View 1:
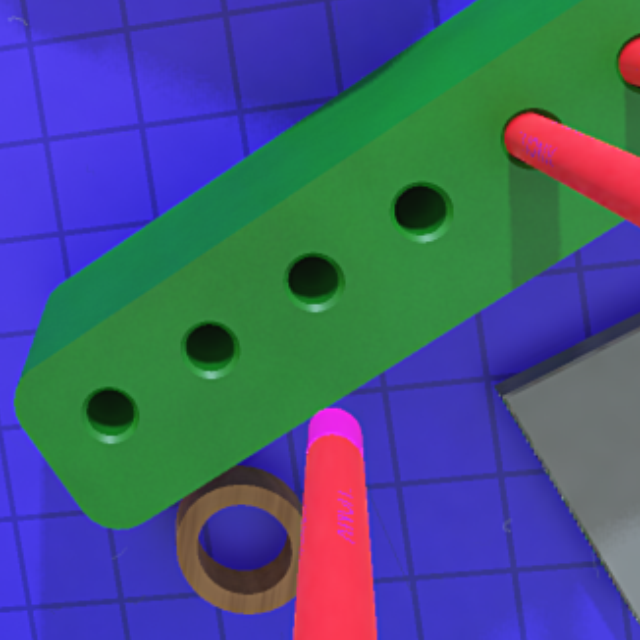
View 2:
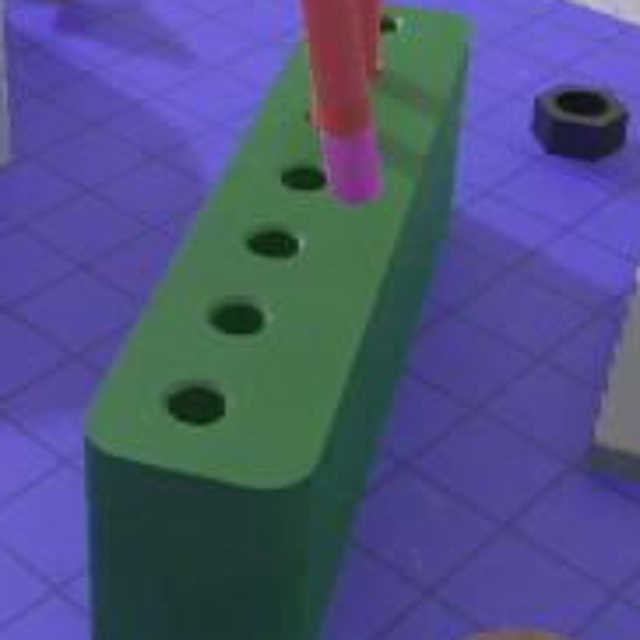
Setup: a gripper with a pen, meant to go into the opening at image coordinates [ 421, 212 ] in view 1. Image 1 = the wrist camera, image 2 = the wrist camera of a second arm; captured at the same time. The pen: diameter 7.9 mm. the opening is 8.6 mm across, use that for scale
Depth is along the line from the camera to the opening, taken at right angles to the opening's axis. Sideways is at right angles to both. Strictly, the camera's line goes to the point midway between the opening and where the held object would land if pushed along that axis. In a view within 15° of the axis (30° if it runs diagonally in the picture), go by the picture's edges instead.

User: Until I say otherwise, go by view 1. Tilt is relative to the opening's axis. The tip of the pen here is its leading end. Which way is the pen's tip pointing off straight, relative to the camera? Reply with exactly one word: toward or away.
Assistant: away

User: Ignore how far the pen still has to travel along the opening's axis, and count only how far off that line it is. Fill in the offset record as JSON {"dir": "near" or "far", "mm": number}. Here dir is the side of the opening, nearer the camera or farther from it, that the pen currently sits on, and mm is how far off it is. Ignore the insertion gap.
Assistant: {"dir": "far", "mm": 17.7}

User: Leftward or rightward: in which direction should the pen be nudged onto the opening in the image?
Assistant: Rightward

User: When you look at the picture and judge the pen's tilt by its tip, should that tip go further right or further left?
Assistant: The tip should go further left.
